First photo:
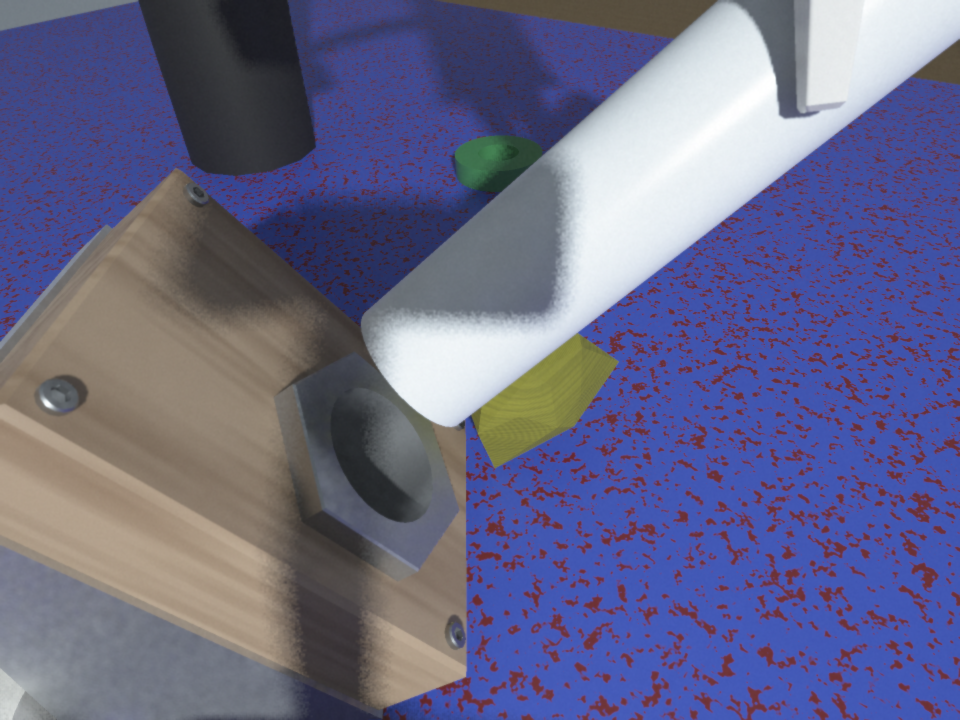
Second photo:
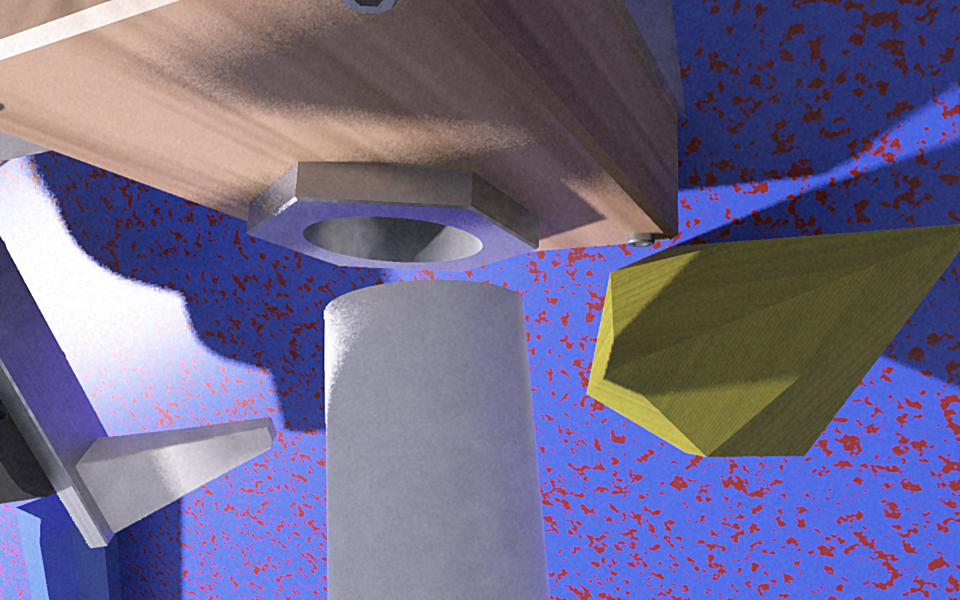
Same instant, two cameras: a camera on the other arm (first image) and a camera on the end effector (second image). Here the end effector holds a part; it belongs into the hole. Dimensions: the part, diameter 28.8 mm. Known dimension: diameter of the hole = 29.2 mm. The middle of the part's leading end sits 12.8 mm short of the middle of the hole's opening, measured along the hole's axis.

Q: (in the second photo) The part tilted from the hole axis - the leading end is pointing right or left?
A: Left

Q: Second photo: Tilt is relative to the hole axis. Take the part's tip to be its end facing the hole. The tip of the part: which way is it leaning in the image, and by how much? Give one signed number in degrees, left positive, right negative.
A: 5.5°

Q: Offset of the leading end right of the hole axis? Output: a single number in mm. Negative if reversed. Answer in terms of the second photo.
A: 5

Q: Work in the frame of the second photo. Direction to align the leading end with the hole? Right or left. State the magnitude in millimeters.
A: 5 mm left

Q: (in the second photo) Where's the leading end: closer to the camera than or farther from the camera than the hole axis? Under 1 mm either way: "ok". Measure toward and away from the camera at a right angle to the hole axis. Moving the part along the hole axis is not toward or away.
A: Closer

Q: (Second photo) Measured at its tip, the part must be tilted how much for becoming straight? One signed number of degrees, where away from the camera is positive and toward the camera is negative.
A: -6.9°

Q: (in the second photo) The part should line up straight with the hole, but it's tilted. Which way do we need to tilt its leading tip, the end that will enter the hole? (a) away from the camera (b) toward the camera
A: b
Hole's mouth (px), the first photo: (385, 452)
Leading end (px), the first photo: (414, 366)
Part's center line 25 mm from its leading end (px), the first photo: (510, 287)
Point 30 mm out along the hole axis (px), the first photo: (506, 382)
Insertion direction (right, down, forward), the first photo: [-0.79, 0.48, 0.38]
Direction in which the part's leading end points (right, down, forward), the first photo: [-0.75, 0.60, 0.29]
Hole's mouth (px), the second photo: (393, 242)
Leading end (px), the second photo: (425, 310)
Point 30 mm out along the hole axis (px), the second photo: (382, 427)
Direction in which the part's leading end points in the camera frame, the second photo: [-0.07, -0.96, 0.28]
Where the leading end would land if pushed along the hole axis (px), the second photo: (429, 225)
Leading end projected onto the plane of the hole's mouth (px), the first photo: (367, 396)

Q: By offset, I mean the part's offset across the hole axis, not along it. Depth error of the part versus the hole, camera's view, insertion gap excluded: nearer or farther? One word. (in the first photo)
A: farther

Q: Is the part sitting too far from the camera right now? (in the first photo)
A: Yes

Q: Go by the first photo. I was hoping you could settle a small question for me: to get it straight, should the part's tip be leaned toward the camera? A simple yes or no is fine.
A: No

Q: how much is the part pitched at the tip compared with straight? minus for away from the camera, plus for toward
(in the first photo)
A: +5.5°
